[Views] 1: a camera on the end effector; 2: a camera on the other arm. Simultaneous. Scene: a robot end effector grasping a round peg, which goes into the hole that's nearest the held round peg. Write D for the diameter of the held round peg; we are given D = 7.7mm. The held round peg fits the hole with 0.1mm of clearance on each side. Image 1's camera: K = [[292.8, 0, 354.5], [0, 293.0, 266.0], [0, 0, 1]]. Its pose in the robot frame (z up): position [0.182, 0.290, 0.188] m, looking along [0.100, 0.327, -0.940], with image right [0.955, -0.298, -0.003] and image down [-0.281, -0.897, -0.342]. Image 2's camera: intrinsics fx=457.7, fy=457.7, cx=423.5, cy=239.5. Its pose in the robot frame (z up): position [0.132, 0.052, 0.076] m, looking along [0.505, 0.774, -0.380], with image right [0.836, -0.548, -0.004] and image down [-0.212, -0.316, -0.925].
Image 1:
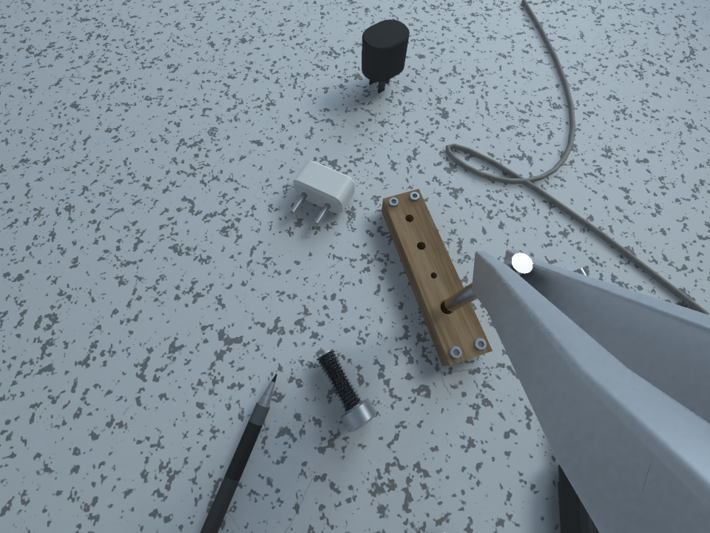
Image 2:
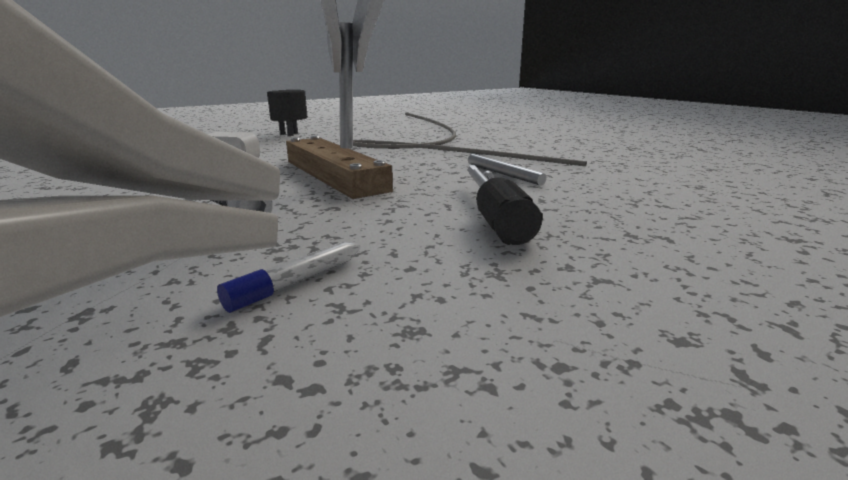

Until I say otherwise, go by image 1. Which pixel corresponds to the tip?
x=451, y=304
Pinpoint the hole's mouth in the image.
x=447, y=307
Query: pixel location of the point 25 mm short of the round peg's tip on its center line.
x=469, y=293
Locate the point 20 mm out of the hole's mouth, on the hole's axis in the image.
x=458, y=299
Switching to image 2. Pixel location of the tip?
x=346, y=147
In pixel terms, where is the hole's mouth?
x=347, y=158
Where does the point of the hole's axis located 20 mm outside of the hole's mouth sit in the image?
x=344, y=125
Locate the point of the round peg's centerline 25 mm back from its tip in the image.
x=346, y=104
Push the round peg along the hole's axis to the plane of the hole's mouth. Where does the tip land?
x=347, y=158
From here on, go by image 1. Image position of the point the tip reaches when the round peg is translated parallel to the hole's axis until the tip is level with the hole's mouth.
x=447, y=307
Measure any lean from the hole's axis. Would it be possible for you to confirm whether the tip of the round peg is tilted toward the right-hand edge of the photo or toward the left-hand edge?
It is tilted toward the left-hand edge.
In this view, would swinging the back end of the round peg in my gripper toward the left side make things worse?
No
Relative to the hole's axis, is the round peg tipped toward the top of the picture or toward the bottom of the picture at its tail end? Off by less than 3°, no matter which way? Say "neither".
neither
